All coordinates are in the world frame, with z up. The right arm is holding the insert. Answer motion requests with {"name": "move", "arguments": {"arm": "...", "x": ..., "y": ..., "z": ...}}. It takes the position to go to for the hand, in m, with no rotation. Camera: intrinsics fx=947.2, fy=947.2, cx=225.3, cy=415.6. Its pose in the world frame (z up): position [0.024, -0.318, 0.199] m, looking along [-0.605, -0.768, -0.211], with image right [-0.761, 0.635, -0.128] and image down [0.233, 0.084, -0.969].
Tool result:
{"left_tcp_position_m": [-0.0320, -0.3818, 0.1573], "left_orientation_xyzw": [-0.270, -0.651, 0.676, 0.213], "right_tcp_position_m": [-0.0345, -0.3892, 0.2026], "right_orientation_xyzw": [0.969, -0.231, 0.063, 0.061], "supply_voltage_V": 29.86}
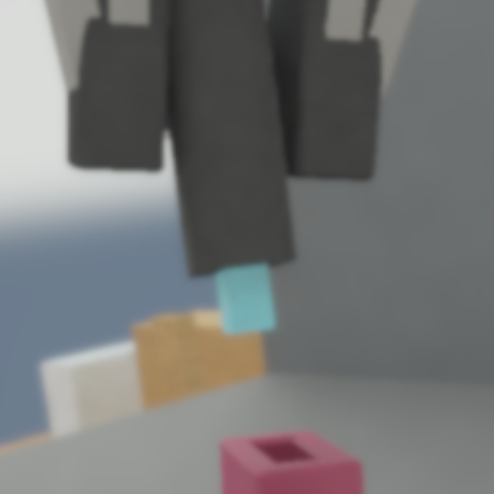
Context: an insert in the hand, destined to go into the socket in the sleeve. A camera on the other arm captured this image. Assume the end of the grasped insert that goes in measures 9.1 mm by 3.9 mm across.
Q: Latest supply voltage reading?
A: 29.86 V

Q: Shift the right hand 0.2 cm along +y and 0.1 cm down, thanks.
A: {"name": "move", "arguments": {"arm": "right", "x": -0.0345, "y": -0.3872, "z": 0.2016}}

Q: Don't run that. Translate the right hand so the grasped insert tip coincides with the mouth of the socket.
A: {"name": "move", "arguments": {"arm": "right", "x": -0.0346, "y": -0.3858, "z": 0.1912}}
